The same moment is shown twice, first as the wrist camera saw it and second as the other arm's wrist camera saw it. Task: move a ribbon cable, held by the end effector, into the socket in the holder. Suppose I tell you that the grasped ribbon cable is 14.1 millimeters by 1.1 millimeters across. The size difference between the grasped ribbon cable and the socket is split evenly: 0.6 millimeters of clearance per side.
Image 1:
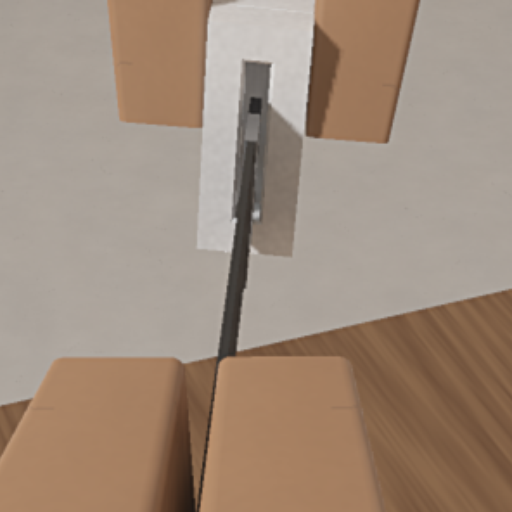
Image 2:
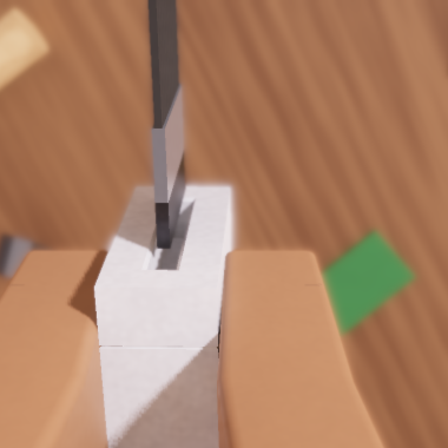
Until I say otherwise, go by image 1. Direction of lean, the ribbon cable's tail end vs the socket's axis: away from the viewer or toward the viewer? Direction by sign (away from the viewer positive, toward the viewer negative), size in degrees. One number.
0
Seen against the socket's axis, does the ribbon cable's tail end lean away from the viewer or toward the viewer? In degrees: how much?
0°
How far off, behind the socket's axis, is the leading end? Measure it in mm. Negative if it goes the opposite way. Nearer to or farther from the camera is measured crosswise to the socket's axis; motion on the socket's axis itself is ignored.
2
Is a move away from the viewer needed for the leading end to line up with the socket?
No
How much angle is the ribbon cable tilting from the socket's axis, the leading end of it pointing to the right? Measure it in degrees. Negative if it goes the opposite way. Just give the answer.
0
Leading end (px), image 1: (251, 170)
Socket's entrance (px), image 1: (252, 144)
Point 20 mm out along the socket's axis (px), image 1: (239, 243)
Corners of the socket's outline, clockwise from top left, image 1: (244, 62), (271, 65), (259, 221), (234, 219)
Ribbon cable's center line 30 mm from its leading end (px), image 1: (230, 334)
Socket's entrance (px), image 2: (171, 230)
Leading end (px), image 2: (172, 216)
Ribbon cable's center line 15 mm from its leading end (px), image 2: (165, 43)
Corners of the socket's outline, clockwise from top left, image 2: (167, 198), (192, 198), (175, 268), (145, 268)
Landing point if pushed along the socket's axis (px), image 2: (172, 220)
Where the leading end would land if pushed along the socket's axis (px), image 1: (251, 168)
